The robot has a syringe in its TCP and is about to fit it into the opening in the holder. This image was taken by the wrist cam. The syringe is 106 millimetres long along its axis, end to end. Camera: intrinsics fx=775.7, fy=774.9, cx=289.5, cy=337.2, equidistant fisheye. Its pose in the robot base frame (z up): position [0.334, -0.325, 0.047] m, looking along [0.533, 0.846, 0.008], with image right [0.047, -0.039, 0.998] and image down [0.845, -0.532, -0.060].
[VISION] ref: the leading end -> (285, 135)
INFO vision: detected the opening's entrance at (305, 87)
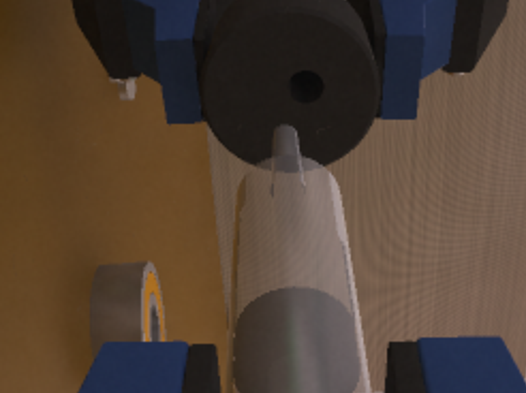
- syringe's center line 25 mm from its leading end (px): (289, 219)
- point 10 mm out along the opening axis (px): (306, 107)
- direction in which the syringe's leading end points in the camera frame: [-0.03, -0.64, 0.76]
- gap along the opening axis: 21.4 mm
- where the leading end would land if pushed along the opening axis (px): (286, 88)
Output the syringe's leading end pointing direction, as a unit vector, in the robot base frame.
[-0.14, 0.99, 0.02]
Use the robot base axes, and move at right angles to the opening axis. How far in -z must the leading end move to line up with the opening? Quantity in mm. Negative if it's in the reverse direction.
-3.5
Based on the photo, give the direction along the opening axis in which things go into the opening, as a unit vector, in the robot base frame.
[-0.11, 0.99, 0.05]
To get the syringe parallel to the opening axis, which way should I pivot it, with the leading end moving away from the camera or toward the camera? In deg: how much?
1.5° away
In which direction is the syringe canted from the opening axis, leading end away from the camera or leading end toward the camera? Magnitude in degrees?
1.5° toward
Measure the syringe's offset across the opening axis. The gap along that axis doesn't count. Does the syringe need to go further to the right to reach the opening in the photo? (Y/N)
Y
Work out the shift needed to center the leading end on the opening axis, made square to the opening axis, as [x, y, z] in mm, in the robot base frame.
[0.0, -0.2, 3.5]
